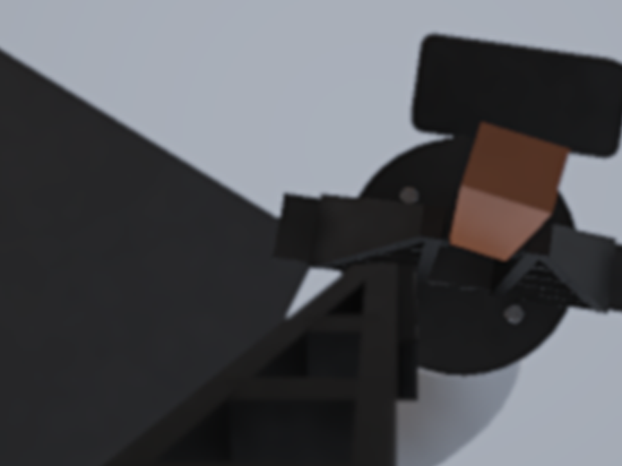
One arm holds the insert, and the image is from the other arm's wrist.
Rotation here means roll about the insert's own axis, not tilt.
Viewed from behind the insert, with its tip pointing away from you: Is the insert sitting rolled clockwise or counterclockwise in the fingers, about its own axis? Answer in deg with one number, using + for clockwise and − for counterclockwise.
-9
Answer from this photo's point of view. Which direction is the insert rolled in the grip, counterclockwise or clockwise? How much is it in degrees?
clockwise, 9°
